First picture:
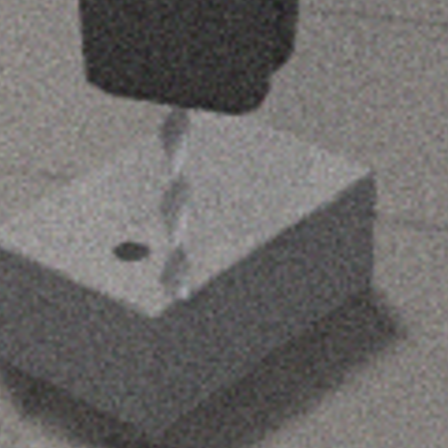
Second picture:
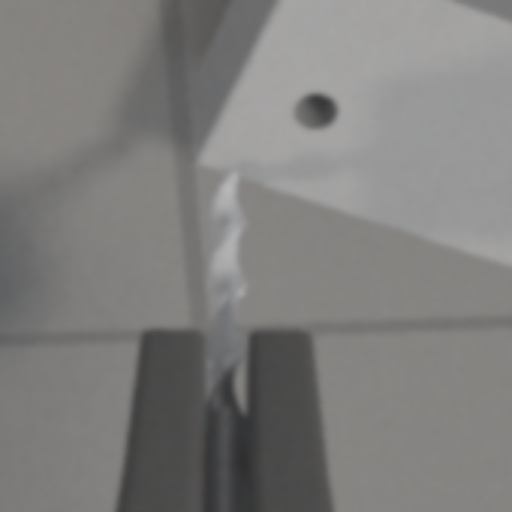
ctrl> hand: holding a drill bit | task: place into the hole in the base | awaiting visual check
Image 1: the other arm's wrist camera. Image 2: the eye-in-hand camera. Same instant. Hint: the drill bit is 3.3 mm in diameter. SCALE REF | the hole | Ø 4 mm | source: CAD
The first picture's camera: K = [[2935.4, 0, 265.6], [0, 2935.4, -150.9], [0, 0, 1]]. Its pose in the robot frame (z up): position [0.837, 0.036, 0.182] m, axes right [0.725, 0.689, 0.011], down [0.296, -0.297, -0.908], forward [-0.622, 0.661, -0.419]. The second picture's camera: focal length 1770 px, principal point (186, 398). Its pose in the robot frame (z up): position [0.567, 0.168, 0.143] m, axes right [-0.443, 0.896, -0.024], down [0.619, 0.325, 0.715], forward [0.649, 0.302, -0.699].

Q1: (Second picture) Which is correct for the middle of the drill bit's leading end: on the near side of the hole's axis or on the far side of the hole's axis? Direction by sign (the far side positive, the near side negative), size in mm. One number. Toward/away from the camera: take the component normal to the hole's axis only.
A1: 7.0
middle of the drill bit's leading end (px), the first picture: (175, 292)
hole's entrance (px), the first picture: (131, 251)
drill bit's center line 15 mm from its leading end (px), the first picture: (174, 165)
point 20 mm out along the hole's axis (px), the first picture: (130, 84)
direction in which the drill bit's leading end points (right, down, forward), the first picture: [-0.01, 0.91, 0.42]
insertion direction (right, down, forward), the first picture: [-0.01, 0.91, 0.42]
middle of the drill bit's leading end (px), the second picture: (228, 184)
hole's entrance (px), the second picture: (315, 111)
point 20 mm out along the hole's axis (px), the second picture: (322, 260)
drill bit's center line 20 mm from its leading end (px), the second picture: (226, 336)
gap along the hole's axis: 1.2 mm
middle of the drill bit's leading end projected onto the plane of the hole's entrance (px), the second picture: (228, 176)
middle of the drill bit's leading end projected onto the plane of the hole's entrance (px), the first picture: (175, 302)
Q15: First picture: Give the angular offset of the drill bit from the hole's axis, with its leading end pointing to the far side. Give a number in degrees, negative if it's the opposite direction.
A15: 0
